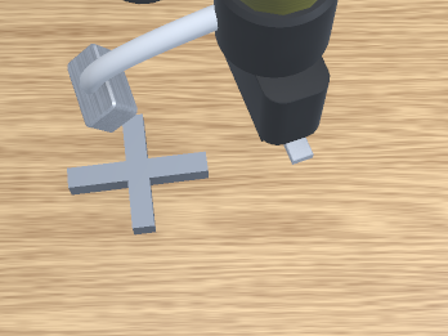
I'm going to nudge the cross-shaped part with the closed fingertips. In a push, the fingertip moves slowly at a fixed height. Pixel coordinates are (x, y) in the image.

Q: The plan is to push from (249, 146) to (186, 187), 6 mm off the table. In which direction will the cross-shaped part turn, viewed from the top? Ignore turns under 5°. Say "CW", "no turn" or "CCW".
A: CW

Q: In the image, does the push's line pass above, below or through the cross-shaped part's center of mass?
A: Below it

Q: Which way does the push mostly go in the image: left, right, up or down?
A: left
